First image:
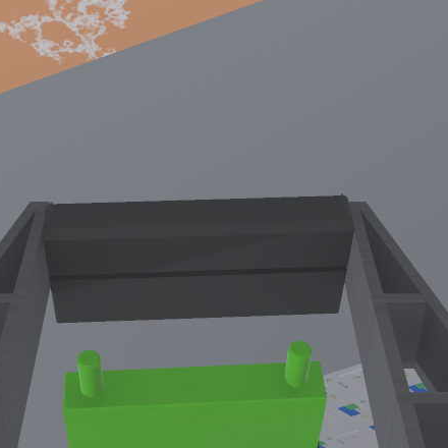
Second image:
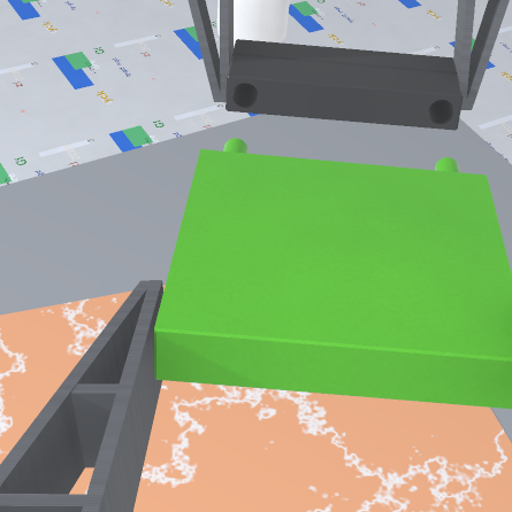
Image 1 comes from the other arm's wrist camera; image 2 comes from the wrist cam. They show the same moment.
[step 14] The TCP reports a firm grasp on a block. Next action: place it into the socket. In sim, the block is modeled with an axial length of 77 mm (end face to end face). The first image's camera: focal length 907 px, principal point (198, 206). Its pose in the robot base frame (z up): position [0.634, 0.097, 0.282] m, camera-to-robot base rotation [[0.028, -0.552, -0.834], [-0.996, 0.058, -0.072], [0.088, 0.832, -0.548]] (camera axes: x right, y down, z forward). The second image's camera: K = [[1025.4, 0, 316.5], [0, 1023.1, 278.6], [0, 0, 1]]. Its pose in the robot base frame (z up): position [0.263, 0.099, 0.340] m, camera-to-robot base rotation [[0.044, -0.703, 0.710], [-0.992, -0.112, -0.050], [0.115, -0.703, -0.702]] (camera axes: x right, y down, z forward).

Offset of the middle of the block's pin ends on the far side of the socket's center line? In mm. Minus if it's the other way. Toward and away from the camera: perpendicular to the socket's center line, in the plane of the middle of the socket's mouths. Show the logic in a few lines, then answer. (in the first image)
The first image: leading end at (195, 353), socket at (197, 301)
The second image: leading end at (341, 157), socket at (343, 103)
Let g be the gap along the axis, d the offset away from the first image's camera, and s the offset to the right in the first image
s ≈ -0.4 mm
In the first image it looks 11.6 mm out along the axis: 0.63 g - 0.78 d = 11.6
In the second image it looks 11.9 mm out along the axis: 0.4 g + 0.91 d + 0.03 s = 11.9
Solving: g = 22.4 mm, d = 3.2 mm
Answer: 3.2
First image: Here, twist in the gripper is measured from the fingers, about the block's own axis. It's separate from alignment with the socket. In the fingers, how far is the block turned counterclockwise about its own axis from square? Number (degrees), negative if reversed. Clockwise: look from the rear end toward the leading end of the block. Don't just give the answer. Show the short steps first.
Across its leading end, its midline runs from (76, 358) to (311, 348)
Square in the fingers, that would run from (77, 348) to (312, 358)
So it's rolled about 6° clockwise
Answer: -6
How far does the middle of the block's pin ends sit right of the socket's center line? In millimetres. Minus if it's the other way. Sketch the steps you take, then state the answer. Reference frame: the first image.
Leading end at (195, 353), socket at (197, 301)
Gap along the axis ≈ 22.4 mm
Pushed straight in, it lands at (195, 289)
Its miss has a component of 1.7 px left
Scale that way ≈ 4.87 px/mm
Offset = 1.7 / 4.87 = 0.3 mm
Answer: -0.3
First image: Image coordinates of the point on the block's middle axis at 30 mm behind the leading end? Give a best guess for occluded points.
(194, 424)
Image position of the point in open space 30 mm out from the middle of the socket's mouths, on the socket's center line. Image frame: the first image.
(196, 384)
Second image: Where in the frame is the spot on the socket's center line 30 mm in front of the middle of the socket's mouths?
(343, 160)
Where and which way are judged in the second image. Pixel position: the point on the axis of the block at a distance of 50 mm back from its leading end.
(341, 279)
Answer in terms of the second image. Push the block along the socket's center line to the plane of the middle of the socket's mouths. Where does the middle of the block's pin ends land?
(341, 115)
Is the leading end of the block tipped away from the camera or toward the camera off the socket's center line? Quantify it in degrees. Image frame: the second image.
0 degrees
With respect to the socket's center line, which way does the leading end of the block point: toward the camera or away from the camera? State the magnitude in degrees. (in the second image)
0 degrees
